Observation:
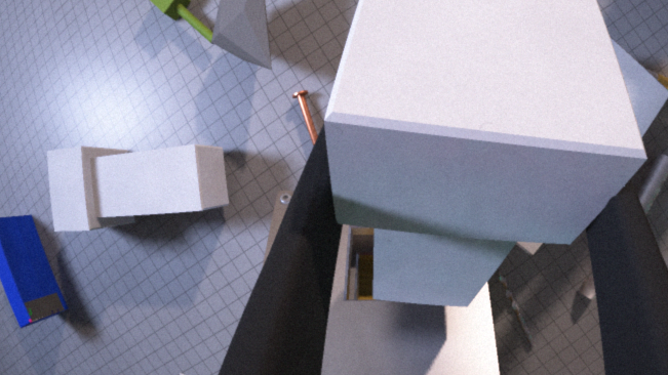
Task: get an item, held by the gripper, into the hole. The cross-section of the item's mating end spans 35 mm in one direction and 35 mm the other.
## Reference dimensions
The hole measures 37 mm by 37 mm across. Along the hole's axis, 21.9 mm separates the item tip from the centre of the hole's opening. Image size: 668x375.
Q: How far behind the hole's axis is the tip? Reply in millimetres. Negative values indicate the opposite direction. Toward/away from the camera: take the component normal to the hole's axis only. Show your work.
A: Tip at (422, 261), hole at (389, 260)
Gap along the axis ≈ 21.9 mm
Pushed straight in, it lands at (424, 285)
Its miss has a component of 28.0 px toward the viewer
Scale that way ≈ 2.01 px/mm
Offset = 28.0 / 2.01 = 13.9 mm
Final answer: -13.9

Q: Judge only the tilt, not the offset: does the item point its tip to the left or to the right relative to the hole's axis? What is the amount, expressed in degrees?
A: left, 6°

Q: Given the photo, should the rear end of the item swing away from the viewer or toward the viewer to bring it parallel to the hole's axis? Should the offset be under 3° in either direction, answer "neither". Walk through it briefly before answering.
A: Tip at (422, 261)
50 mm back along its center line: (441, 202)
If it were straight, that would be at (419, 181)
The difference has a component of 20.7 px toward the viewer
At about 2.71 px/mm, that's 20.7 / 2.71 = 7.6 mm
Its rear end leans asin(7.6 / 50) = 9° that way, so its tip points away from the viewer
Final answer: away

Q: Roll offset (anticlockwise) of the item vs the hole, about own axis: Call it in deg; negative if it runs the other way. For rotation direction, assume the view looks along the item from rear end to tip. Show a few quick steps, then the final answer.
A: Across its tip, its midline runs from (380, 257) to (464, 265)
Matched to the hole, that would run from (380, 260) to (464, 262)
So it's rolled about 5° clockwise
Final answer: -5

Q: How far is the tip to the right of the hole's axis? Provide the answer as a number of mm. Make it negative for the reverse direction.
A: +13.6

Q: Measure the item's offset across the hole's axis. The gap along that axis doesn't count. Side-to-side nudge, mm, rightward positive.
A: -13.6 mm
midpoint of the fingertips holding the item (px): (465, 104)
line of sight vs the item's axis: 21°
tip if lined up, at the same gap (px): (385, 235)
